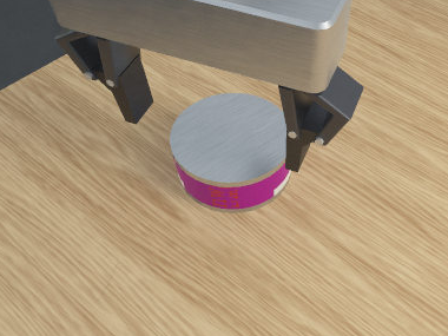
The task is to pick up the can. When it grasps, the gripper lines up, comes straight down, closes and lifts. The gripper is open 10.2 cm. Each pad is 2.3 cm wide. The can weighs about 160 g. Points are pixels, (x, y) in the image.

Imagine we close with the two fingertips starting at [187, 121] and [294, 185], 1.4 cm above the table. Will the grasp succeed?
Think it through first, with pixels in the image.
Way in: clear.
The fingers overlap it by 2.1 cm from their tips.
Width at the pads: 8.4 cm
Once gripped, the pads press on it head-on.
Weight: about 160 g
Center of mass: [233, 151], 0.4 cm horizontally from the middle of where it's gripped
The pads can hold that.
Answer: Yes.
